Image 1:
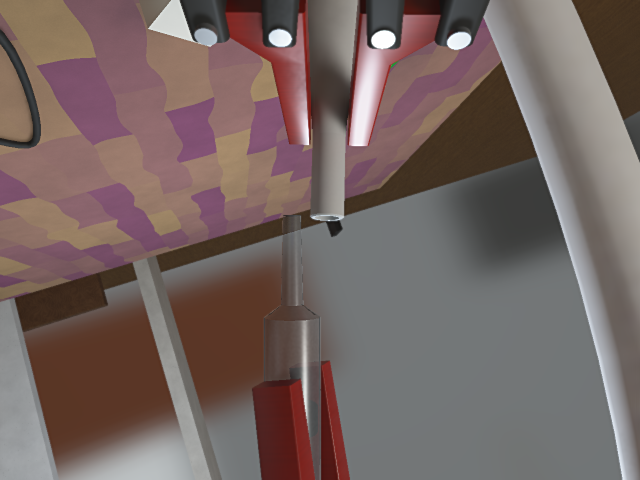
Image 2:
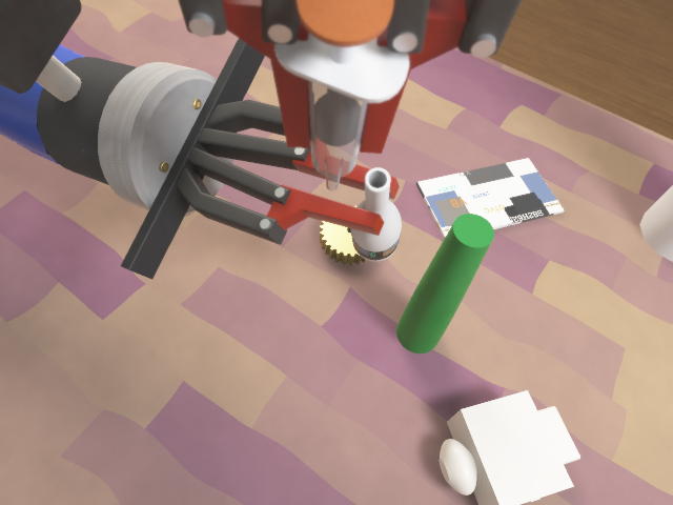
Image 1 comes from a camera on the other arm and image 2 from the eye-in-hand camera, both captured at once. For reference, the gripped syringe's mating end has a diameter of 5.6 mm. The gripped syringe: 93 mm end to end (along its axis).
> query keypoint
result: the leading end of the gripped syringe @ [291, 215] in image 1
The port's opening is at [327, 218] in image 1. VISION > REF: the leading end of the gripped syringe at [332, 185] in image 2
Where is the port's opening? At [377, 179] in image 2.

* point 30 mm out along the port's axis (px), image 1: [324, 328]
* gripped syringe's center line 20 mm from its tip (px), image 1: [292, 296]
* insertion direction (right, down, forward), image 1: [0.03, -0.99, 0.14]
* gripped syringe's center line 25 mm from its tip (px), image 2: [334, 157]
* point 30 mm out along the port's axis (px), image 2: [378, 143]
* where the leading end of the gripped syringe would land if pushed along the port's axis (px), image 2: [332, 187]
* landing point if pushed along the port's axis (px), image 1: [292, 207]
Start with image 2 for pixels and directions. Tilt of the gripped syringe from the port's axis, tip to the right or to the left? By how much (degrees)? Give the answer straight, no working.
left, 6°
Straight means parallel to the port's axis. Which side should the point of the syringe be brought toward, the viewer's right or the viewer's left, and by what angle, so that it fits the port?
The viewer's right, 6°
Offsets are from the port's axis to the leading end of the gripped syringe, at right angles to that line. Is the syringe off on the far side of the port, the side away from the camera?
No
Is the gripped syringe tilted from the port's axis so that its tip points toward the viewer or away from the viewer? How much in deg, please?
away, 1°
